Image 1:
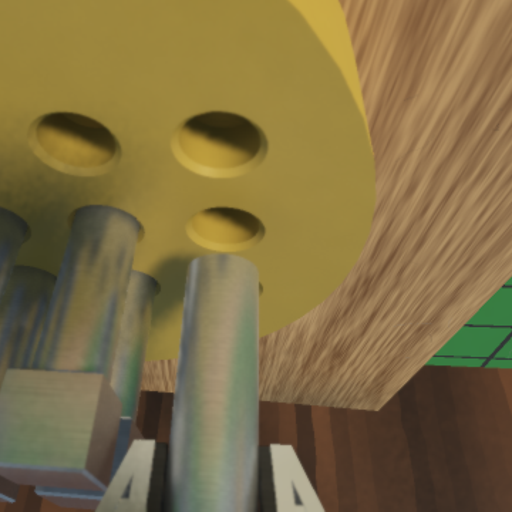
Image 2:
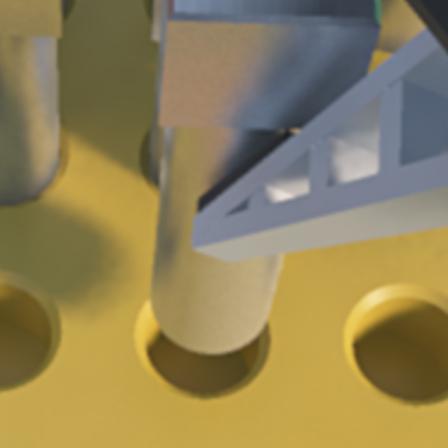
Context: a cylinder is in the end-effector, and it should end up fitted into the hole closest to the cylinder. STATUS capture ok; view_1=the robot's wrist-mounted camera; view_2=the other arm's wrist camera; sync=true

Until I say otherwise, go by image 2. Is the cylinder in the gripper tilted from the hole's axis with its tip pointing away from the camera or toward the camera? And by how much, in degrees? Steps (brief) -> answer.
Tip at (210, 298)
50 mm back along its center line: (255, 41)
If it were straight, that would be at (256, 40)
The difference has a component of 1.2 px toward the camera
At about 8.89 px/mm, that's 1.2 / 8.89 = 0.1 mm
Its rear end leans asin(0.1 / 50) = 0° that way
=> 0°
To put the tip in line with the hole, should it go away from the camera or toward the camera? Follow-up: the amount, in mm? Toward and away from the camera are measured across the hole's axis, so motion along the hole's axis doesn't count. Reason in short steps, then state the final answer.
Image 2: tip at (210, 298), hole at (202, 337)
Image 1: tip at (222, 272), hole at (225, 230)
Let g be the gap along the axis, d the offset away from image 2's camera, and s the offset to the right in image 2
s ≈ 0.1 mm
In image 2 it looks 4.9 mm out along the axis: 0.46 g + 0.89 d = 4.9
In image 1 it looks 8.8 mm out along the axis: 0.83 g - 0.05 d - 0.55 s = 8.8
Solving: g = 10.7 mm, d = 0.0 mm
=> 0.0 mm
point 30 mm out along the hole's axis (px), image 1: (217, 363)
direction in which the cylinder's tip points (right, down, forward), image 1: [0.08, -0.76, 0.64]
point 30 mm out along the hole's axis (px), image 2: (224, 216)
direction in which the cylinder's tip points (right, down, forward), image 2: [-0.02, 0.35, 0.94]
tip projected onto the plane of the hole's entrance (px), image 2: (203, 337)
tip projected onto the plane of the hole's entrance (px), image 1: (225, 230)
